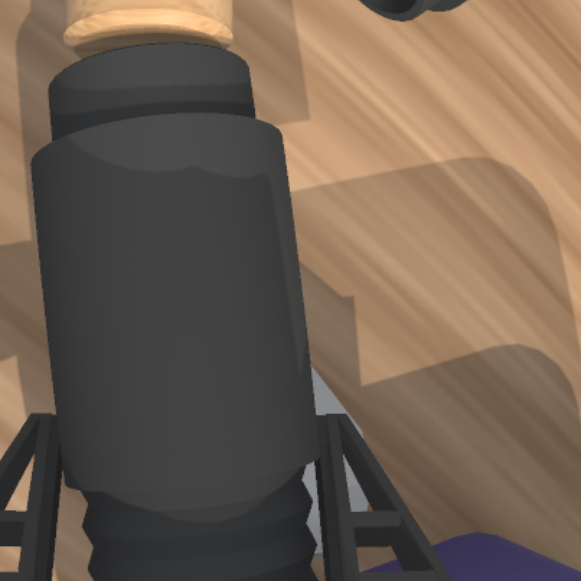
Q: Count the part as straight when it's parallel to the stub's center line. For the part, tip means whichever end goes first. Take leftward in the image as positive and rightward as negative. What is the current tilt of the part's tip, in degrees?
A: 6°
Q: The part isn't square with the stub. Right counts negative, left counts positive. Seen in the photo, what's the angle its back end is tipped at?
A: -6°
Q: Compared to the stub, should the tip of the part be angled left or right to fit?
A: Right.
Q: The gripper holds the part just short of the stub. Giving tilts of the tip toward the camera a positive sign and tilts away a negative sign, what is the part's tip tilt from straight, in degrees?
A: -3°
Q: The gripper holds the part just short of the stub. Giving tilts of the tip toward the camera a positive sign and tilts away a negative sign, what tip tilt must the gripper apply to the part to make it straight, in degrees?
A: +3°
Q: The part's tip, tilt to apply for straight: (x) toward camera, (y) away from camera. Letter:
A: x
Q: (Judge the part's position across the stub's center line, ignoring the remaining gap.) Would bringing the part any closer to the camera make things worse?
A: No
